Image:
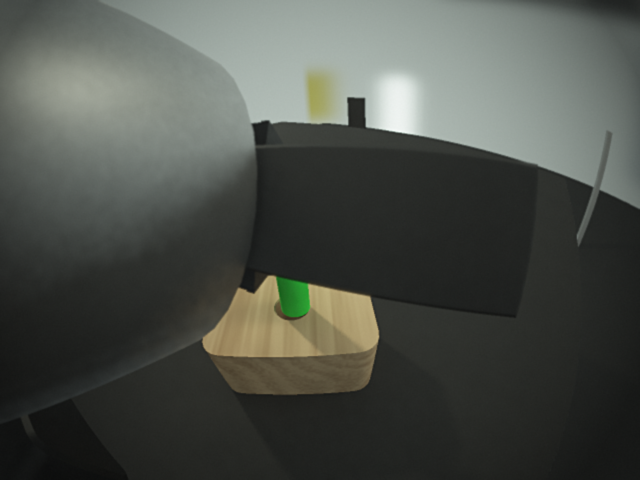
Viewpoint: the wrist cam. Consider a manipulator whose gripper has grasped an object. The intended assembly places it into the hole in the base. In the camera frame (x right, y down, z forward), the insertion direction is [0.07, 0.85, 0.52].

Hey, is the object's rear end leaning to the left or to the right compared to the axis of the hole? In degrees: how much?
1° right

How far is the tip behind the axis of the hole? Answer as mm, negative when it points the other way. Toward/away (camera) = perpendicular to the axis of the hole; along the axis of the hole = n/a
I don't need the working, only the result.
-4

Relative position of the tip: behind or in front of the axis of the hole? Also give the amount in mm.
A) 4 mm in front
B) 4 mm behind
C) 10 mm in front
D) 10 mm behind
A

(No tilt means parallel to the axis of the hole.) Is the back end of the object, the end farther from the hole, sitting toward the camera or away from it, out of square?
Away from it

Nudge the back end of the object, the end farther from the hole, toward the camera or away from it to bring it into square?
Toward the camera

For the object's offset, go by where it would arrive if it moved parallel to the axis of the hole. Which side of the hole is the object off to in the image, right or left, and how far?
Right, 2 mm

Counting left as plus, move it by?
2 mm
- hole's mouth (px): (291, 306)
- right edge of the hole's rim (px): (308, 303)
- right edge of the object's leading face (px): (307, 307)
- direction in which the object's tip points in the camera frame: [0.06, 0.90, 0.44]
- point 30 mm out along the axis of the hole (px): (284, 261)
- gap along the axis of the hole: 2 mm
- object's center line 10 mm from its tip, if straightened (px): (293, 295)
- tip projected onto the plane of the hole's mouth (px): (296, 310)
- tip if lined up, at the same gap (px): (291, 304)
